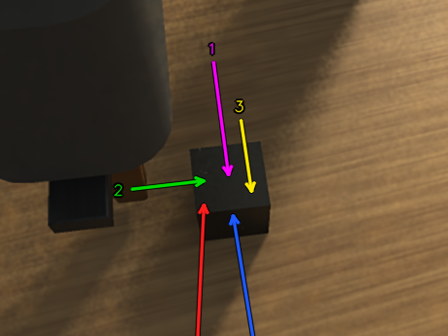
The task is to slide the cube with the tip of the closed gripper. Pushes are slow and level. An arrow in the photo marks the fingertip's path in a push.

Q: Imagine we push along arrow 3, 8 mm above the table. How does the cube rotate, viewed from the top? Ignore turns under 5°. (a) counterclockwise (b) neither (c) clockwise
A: c
